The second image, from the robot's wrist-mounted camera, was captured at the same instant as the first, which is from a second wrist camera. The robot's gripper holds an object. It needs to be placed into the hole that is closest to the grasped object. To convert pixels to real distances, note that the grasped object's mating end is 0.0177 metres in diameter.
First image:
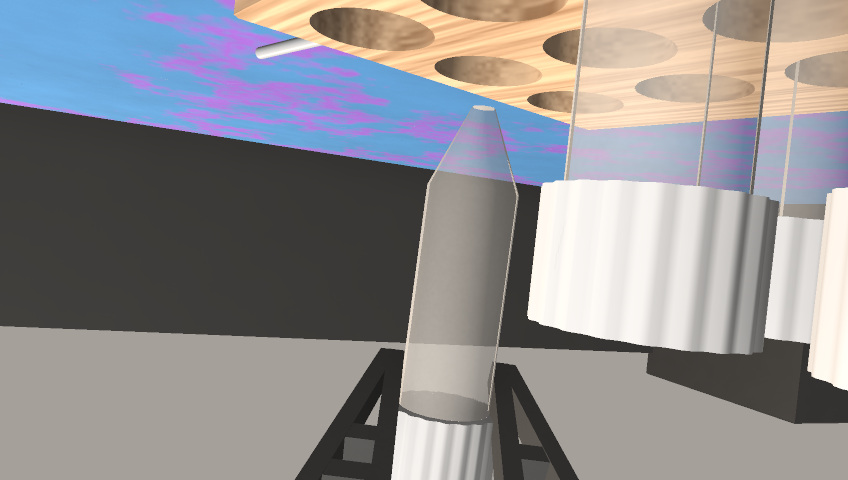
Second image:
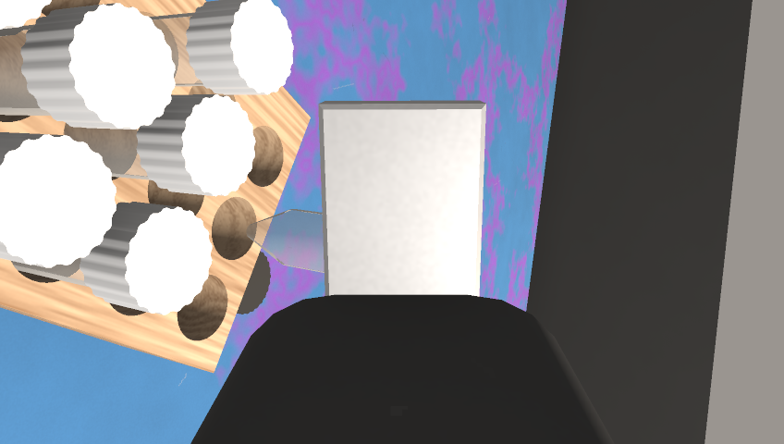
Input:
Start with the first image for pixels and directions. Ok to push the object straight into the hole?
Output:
Yes. It's lined up and straight, so slide it straight in.
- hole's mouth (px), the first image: (487, 72)
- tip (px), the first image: (484, 108)
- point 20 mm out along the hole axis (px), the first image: (476, 175)
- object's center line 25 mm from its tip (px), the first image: (466, 237)
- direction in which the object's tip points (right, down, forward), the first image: [0.13, -0.99, -0.01]
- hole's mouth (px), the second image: (235, 228)
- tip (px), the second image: (251, 230)
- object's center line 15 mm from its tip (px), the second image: (288, 236)
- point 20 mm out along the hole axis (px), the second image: (283, 235)
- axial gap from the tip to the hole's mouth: 7.0 mm
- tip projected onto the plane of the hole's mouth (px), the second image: (234, 228)
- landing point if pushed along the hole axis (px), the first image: (487, 71)
